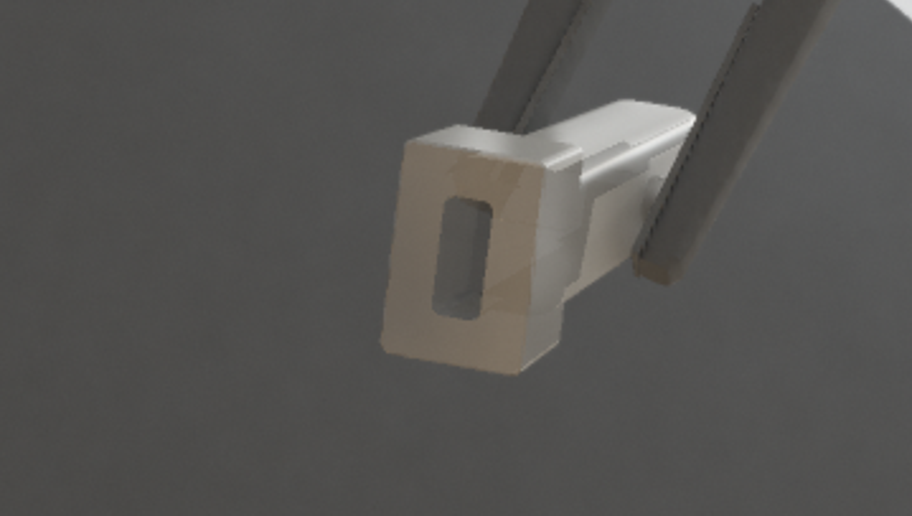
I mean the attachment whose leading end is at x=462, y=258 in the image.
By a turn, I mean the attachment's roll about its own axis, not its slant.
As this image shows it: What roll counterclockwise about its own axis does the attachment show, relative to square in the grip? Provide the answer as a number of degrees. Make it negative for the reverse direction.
+13
